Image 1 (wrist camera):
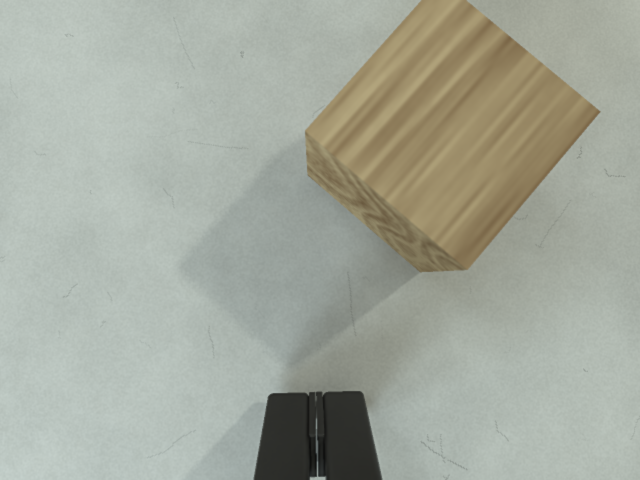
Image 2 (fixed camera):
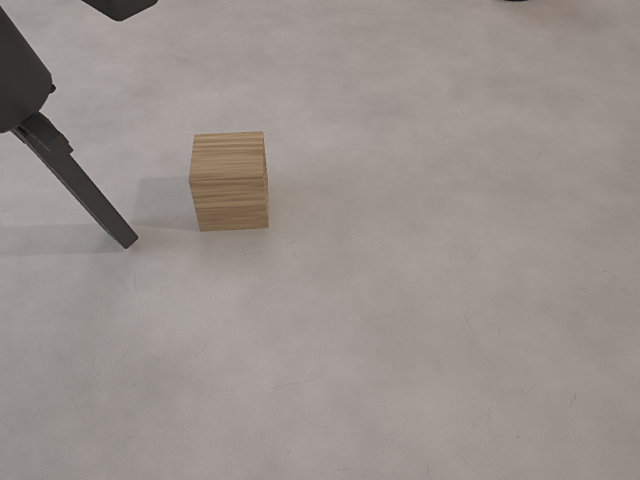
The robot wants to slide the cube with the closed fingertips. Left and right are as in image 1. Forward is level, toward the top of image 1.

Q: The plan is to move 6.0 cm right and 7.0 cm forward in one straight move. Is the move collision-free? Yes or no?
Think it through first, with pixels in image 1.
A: Path of the gripper's tip: [316, 409] to [523, 159]
Height above the table: 0.4 cm to 0.4 cm
After 4.3 cm, a finger hits the cube at [424, 271].
Answer: No

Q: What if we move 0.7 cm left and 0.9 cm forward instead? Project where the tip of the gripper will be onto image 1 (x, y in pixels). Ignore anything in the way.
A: [290, 376]
